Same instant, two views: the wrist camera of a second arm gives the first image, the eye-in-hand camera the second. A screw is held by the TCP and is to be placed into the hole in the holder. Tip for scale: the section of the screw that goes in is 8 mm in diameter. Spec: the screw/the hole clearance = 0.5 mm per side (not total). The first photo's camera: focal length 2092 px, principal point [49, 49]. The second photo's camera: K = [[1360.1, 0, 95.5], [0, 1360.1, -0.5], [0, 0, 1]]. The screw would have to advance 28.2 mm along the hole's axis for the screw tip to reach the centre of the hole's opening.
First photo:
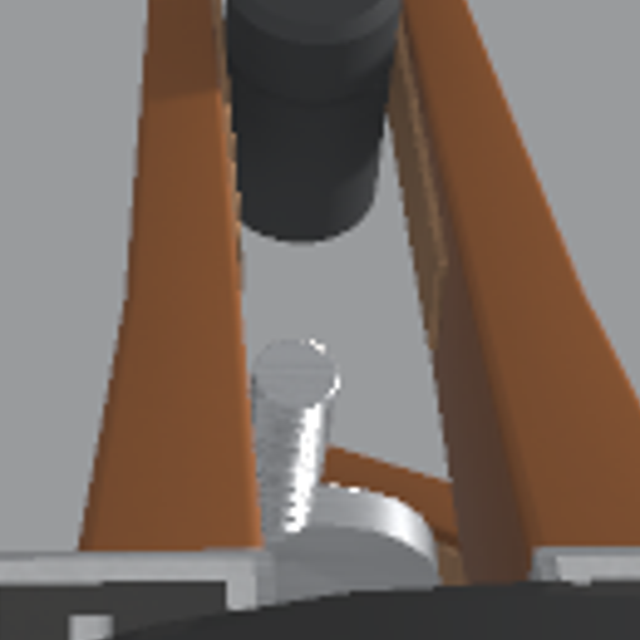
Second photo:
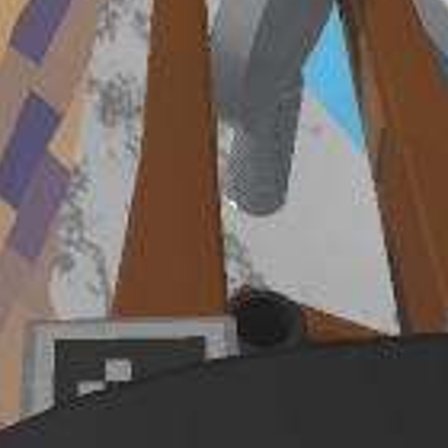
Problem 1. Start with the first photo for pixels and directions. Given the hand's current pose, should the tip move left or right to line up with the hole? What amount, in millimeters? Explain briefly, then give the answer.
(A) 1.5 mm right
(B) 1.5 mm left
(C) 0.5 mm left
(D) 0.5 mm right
Tip at [296, 371], hole at [296, 183]
Gap along the axis ≈ 28.2 mm
Pushed straight in, it lands at [316, 171]
Its miss has a component of 19.0 px right
Scale that way ≈ 12.53 px/mm
Offset = 19.0 / 12.53 = 1.5 mm
Final answer: B

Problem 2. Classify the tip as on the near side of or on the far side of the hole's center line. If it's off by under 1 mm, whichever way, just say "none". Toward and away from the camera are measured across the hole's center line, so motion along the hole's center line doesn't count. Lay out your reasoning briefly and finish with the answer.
The first photo: tip at [296, 371], hole at [296, 183]
The second photo: tip at [256, 197], hole at [263, 322]
Let g be the gap along the axis, d the offset away from the first photo's camera, and s the offset to the right in the first photo
s ≈ 1.5 mm
In the first photo it looks 16.9 mm out along the axis: 0.64 g - 0.77 d + 0.01 s = 16.9
In the second photo it looks -1.8 mm across the axis (right is positive): -0.98 d - 0.22 s = -1.8
Solving: g = 28.2 mm, d = 1.5 mm
Final answer: far side

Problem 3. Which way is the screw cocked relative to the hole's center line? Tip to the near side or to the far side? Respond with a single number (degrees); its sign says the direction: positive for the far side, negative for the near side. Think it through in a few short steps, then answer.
Tip at [296, 371]
20 mm back along its center line: [274, 498]
If it were straight, that would be at [285, 489]
The difference has a component of 10.2 px to the near side
At about 8.94 px/mm, that's 10.2 / 8.94 = 1.1 mm
Its tail end leans asin(1.1 / 20) = 3° that way, so its tip points to the far side
Final answer: 3

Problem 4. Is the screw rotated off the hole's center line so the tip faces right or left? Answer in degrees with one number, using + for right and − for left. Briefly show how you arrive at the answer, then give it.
Tip at [296, 371]
20 mm back along its center line: [274, 498]
If it were straight, that would be at [285, 489]
The difference has a component of 9.5 px left
At about 10.37 px/mm, that's 9.5 / 10.37 = 0.9 mm
Its tail end leans asin(0.9 / 20) = 3° that way, so its tip points right
Final answer: 3
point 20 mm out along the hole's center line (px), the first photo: [283, 330]
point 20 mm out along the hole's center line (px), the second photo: [267, 232]
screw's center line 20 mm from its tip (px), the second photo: [271, 84]
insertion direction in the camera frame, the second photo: [0.05, 0.77, 0.64]
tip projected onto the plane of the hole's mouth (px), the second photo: [250, 327]
